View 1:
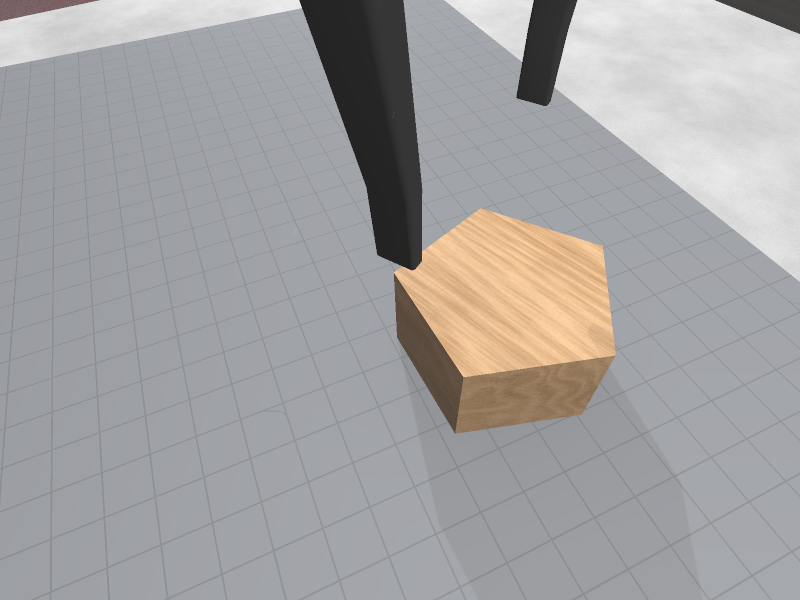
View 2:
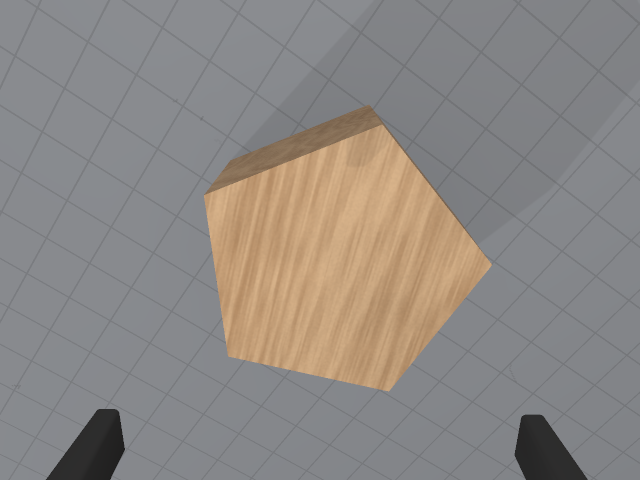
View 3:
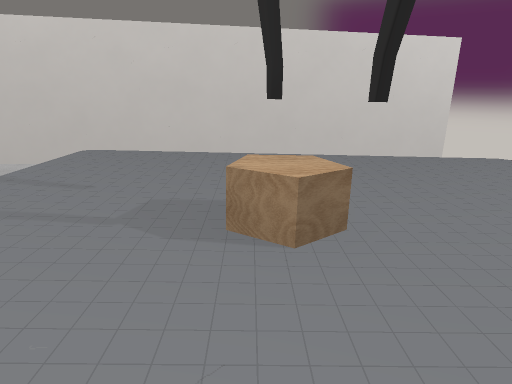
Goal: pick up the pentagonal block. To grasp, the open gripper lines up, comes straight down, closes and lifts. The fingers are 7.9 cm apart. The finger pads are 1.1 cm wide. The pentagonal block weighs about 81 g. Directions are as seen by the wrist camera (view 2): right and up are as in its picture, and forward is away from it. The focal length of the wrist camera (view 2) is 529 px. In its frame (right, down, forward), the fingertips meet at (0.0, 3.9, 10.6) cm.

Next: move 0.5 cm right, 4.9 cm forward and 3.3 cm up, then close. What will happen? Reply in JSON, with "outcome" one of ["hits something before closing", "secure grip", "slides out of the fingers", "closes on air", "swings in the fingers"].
{"outcome": "secure grip"}

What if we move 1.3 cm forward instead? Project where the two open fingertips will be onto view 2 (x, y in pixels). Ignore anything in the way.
(143, 410) and (496, 415)

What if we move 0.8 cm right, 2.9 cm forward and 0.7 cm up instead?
(194, 361) and (506, 365)
